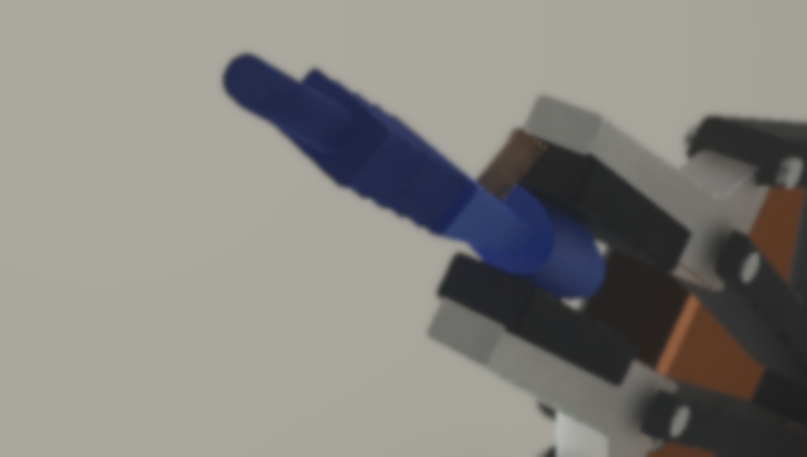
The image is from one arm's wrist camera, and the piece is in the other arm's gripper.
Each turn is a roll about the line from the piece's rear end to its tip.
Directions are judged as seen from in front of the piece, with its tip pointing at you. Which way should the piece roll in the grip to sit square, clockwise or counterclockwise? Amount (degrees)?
counterclockwise, 16°

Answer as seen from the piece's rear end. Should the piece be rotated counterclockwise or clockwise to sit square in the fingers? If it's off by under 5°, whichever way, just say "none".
clockwise

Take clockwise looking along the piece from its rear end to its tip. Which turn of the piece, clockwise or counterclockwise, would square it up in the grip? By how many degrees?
clockwise, 16°
